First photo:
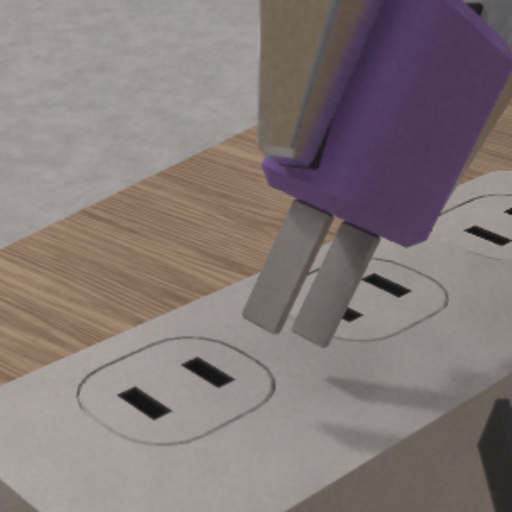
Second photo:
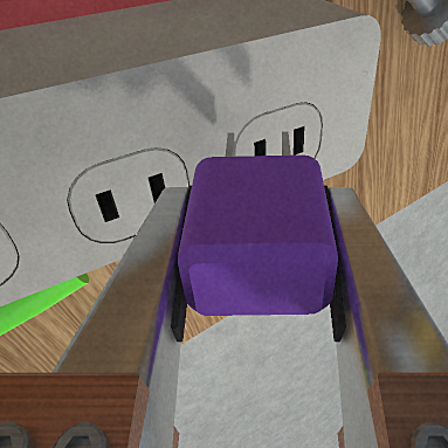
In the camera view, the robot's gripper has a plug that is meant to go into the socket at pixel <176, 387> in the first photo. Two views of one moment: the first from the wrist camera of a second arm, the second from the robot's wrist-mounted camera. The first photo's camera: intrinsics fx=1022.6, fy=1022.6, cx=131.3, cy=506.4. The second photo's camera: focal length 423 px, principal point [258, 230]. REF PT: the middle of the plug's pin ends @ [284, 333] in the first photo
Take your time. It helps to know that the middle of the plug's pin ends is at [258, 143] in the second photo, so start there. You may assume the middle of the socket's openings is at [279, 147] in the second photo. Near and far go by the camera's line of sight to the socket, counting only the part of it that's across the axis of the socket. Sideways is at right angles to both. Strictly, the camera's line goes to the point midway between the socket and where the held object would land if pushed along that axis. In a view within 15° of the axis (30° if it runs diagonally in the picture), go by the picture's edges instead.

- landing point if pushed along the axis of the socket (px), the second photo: [240, 128]
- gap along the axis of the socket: 9 mm
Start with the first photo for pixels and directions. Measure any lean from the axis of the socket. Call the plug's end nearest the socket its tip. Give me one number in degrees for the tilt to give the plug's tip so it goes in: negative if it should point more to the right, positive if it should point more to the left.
-21°
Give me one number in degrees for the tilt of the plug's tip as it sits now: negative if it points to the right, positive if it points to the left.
+21°
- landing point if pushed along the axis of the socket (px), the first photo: [278, 385]
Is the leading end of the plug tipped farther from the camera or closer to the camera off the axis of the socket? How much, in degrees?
23° closer
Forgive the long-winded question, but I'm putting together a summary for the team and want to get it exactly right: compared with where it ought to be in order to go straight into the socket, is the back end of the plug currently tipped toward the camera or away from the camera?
Away
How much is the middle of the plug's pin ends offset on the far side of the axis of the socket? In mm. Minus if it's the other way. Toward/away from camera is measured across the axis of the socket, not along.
2
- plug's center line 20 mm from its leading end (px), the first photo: [347, 199]
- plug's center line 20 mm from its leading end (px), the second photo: [258, 192]
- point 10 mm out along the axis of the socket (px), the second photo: [300, 163]
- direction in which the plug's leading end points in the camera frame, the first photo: [-0.39, 0.87, 0.31]
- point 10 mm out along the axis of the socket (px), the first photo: [178, 328]
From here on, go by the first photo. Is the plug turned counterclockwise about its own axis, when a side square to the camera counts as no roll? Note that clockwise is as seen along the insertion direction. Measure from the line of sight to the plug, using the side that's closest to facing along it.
no
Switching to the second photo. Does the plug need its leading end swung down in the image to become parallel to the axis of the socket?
yes
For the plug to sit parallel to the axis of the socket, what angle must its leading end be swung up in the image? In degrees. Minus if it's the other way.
-22
